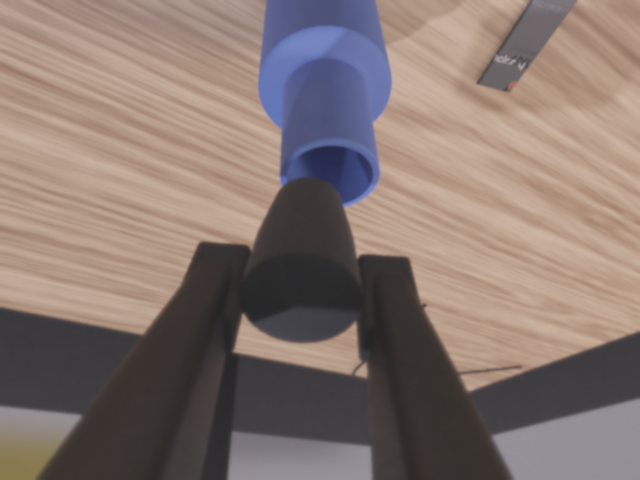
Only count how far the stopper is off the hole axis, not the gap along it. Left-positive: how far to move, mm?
-5 mm

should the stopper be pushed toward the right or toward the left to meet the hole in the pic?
toward the right

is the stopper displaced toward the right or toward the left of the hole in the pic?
toward the left

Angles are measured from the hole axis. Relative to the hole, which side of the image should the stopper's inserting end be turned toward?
Left

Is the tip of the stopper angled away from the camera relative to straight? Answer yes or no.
yes

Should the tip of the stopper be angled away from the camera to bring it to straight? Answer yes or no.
no

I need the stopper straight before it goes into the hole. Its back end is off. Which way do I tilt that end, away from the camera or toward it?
Away from the camera.
